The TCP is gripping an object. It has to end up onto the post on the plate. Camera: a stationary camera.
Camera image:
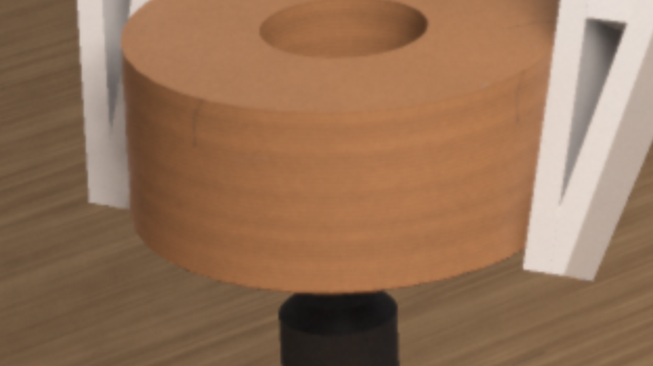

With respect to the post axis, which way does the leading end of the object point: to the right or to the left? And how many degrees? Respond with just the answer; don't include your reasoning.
0°
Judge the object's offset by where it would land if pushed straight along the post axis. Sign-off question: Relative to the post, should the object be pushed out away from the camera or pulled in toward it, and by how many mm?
Out away from the camera, 3.5 mm
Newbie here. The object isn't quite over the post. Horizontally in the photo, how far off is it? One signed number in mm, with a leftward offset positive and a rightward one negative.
-1.8 mm
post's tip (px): (337, 292)
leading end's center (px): (350, 201)
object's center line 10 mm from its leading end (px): (347, 111)
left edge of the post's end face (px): (297, 294)
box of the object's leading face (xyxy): [131, 118, 566, 294]
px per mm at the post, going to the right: 9.7
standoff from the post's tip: 11.7 mm
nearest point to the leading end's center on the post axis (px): (333, 188)
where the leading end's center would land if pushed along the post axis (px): (355, 305)
